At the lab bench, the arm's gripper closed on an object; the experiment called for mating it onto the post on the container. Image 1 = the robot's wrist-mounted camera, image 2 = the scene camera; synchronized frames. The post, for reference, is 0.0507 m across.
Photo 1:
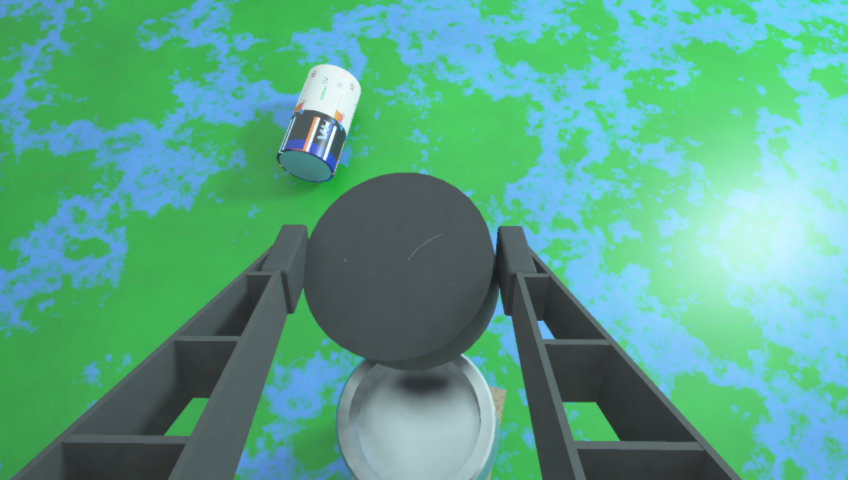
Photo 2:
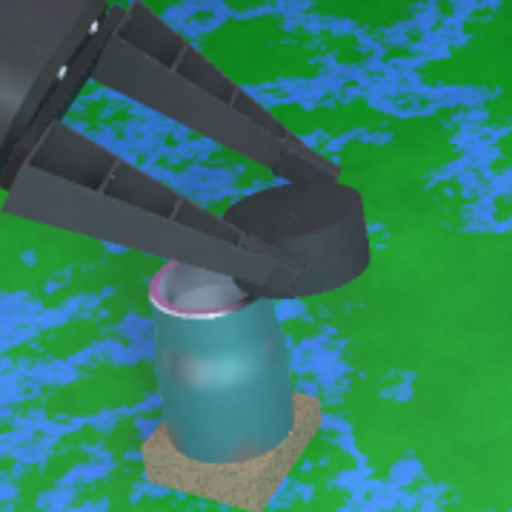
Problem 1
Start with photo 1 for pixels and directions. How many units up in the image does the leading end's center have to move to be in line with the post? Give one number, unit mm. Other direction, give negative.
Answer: -40.8
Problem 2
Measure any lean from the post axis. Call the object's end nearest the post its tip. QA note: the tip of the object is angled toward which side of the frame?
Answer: Right
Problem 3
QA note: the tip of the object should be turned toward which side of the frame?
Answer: Left
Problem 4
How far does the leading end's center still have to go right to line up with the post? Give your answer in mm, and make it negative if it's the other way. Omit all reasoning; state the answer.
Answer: -0.7
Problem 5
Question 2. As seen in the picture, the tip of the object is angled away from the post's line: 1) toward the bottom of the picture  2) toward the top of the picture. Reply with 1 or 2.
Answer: 2
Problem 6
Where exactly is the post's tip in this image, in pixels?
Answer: [414, 416]
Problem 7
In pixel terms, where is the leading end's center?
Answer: [413, 283]
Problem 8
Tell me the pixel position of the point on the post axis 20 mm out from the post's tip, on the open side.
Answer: [407, 406]
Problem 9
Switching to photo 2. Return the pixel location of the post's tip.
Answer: [209, 280]
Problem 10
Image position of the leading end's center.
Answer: [302, 267]
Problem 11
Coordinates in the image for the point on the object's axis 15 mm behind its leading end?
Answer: [296, 233]
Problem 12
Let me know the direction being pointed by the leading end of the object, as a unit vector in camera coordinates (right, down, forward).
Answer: [0.13, 0.88, 0.45]
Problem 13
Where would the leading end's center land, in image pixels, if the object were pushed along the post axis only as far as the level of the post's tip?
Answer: [304, 286]
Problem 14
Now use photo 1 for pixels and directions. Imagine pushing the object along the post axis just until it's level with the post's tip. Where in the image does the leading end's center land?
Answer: [416, 293]
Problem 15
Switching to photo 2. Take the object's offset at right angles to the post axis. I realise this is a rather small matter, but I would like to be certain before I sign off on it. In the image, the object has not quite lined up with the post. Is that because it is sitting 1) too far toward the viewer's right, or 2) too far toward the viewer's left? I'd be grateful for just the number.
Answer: 1
